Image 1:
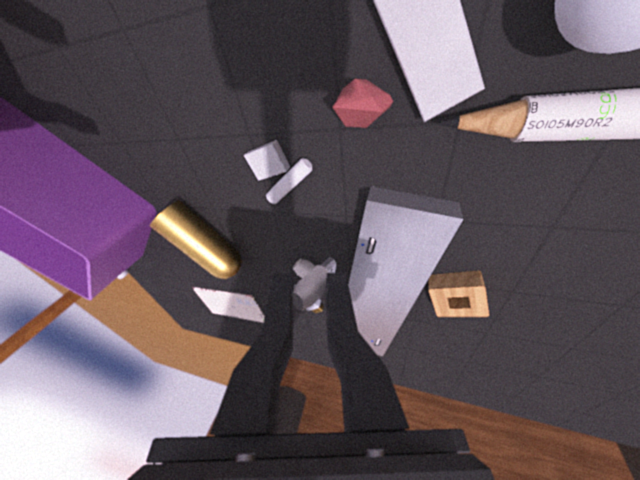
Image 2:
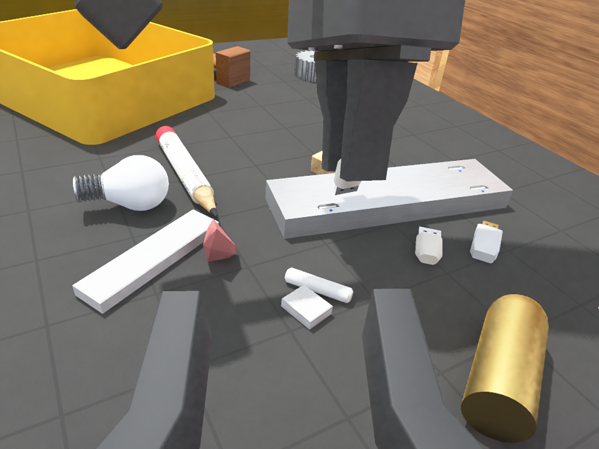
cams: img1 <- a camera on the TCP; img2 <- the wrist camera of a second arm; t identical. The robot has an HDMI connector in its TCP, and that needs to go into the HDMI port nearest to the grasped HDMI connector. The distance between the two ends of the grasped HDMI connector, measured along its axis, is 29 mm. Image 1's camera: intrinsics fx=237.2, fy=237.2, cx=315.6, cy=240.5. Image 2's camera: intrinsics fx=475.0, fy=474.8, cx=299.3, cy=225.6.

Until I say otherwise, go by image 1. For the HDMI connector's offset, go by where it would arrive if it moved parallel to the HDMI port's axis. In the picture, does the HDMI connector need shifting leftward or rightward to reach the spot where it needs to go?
It needs shifting rightward.

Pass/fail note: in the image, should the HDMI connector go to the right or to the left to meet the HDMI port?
To the right

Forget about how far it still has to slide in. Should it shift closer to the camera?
Yes

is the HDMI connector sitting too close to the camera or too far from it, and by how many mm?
too far from the camera, 1.4 mm

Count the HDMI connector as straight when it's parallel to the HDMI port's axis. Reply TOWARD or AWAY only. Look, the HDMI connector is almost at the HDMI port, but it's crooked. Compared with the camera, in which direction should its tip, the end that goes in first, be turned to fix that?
TOWARD

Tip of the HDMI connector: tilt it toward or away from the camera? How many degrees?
Toward, 5°

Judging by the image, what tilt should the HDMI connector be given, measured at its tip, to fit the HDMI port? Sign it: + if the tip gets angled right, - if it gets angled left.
-20°

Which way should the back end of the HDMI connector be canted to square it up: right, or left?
It should be canted right.
